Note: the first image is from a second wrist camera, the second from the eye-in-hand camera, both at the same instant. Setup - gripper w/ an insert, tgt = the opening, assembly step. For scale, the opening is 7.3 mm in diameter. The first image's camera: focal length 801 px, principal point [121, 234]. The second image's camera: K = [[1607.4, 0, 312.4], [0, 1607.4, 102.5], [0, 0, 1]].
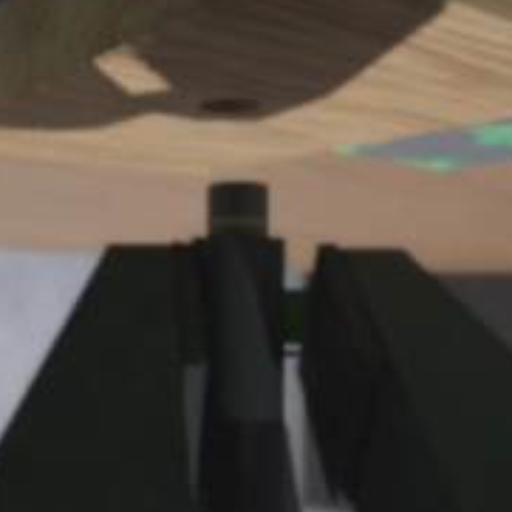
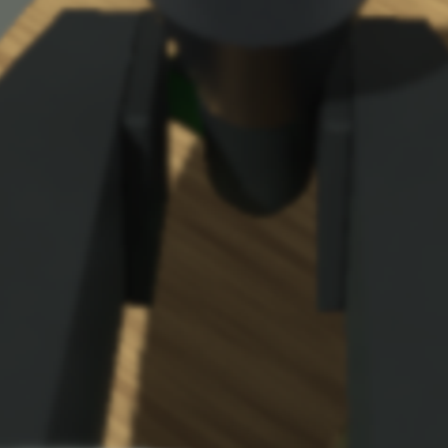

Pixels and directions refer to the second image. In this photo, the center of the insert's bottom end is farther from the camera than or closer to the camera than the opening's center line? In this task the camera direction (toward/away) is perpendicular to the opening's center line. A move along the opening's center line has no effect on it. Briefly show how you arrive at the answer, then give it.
The second image: tip at [260, 186], opening at [262, 162]
The first image: tip at [238, 185], opening at [230, 106]
Let g be the gap along the axis, d the offset away from the second image's camera, and s the offset to the right in the second image
s ≈ -0.2 mm
In the second image it looks -2.2 mm out along the axis: 0.39 g + 0.92 d = -2.2
In the first image it looks 8.1 mm out along the axis: 0.97 g + 0.23 d - 0.02 s = 8.1
Solving: g = 9.9 mm, d = -6.6 mm
Answer: Closer

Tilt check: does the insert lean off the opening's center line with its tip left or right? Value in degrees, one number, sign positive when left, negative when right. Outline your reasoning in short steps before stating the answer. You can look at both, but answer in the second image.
Tip at [260, 186]
30 mm back along its center line: [258, 31]
If it were straight, that would be at [258, 31]
The difference has a component of 0.0 px left
At about 13.59 px/mm, that's 0.0 / 13.59 = 0.0 mm
Its back end leans asin(0.0 / 30) = 0° that way
Answer: 0
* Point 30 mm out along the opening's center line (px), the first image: [228, 375]
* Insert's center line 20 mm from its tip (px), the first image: [236, 380]
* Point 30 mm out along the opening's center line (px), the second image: [261, 16]
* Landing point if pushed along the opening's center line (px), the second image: [260, 225]
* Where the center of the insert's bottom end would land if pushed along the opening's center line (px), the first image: [238, 91]
